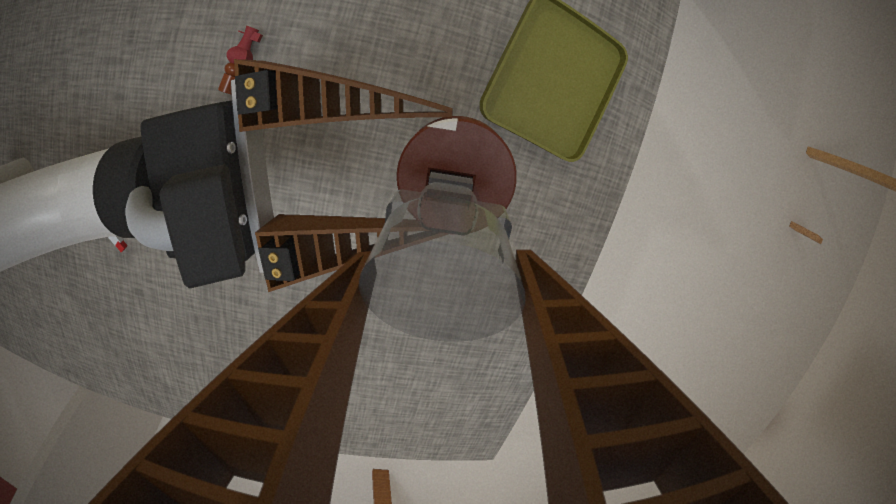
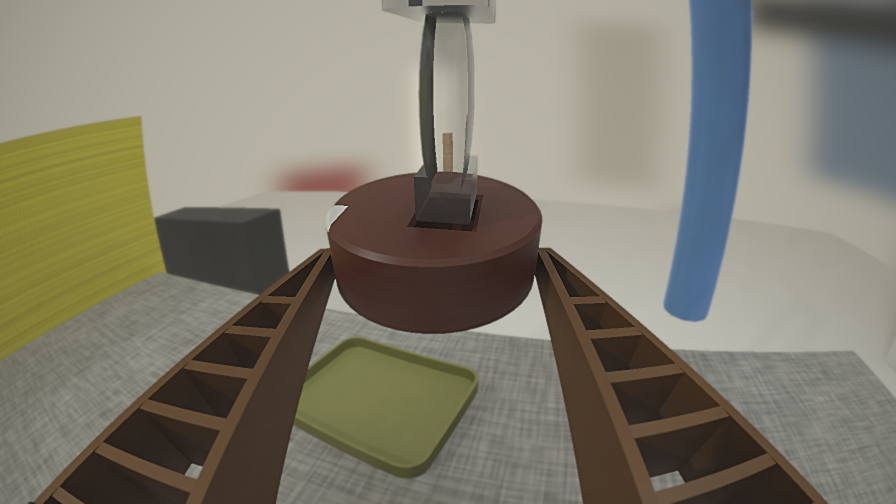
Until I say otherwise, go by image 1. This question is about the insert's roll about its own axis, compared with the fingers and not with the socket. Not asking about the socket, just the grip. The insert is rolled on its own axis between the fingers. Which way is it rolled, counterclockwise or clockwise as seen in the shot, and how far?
Clockwise, 10°

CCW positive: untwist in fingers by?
+10°
